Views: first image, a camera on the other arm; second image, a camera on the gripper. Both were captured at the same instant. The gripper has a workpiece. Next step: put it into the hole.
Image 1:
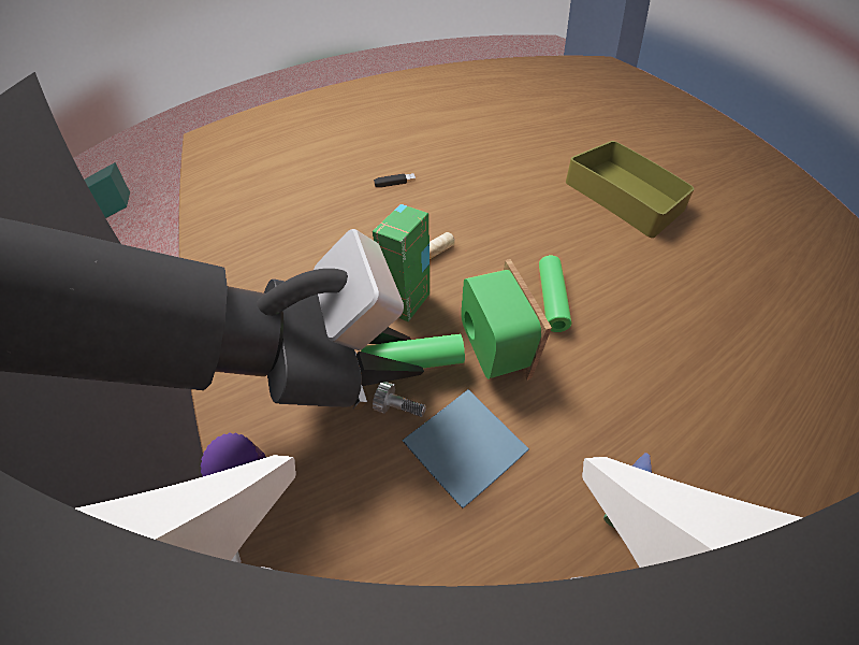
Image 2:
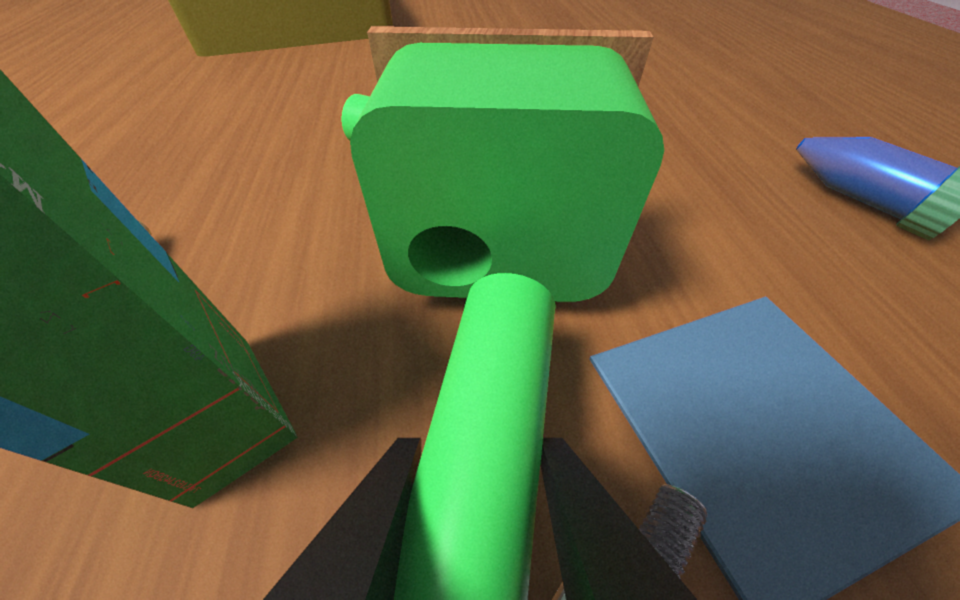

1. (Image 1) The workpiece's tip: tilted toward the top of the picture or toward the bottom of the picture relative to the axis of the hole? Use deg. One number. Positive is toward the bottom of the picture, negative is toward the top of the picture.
7
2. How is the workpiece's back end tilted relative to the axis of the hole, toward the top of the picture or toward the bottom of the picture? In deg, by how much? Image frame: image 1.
up, 7 degrees
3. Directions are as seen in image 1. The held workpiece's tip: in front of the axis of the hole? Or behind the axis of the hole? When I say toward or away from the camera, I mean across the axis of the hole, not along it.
in front
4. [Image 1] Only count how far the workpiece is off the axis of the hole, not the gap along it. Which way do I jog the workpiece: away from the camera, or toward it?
away
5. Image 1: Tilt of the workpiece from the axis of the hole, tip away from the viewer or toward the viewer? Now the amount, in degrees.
toward, 4 degrees
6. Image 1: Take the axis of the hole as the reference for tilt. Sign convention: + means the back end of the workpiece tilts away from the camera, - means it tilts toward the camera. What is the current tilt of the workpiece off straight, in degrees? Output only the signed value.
+4
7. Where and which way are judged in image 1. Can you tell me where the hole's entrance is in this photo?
(469, 325)
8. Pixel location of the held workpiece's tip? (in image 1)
(461, 348)
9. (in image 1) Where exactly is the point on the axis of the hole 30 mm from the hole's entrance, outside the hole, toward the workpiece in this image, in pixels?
(434, 334)
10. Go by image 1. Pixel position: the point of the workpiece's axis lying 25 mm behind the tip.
(430, 352)
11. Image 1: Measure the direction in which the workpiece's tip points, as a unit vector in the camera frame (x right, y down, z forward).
[0.99, -0.12, 0.08]
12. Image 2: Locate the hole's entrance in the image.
(449, 258)
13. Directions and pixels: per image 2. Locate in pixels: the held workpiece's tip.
(511, 303)
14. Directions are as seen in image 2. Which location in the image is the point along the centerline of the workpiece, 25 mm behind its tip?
(494, 389)
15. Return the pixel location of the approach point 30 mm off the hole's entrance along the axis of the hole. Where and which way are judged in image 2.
(436, 350)
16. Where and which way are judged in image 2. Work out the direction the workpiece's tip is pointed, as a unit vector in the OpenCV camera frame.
[0.20, -0.76, 0.62]
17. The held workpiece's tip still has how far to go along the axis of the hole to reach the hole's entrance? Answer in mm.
12.6 mm
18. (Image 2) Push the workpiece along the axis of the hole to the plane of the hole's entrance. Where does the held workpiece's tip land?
(511, 269)
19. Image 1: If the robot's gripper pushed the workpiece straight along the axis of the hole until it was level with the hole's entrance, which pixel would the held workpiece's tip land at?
(476, 344)
